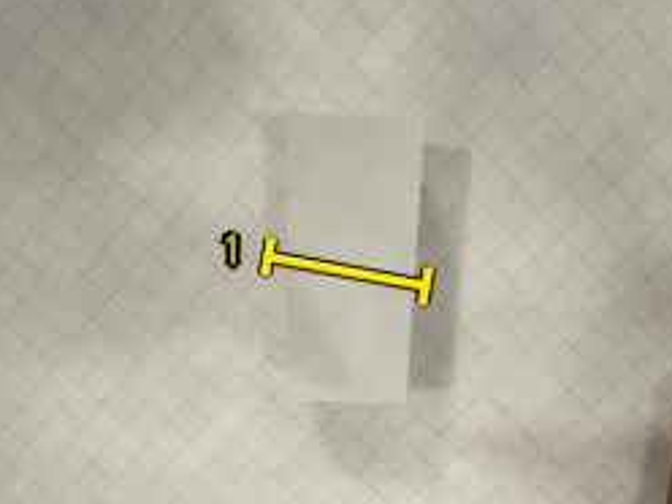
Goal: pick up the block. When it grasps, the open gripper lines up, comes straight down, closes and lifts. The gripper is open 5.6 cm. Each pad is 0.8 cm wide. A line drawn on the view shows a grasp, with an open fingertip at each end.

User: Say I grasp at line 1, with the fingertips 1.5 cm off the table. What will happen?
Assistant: It's held firmly, and lifts cleanly.
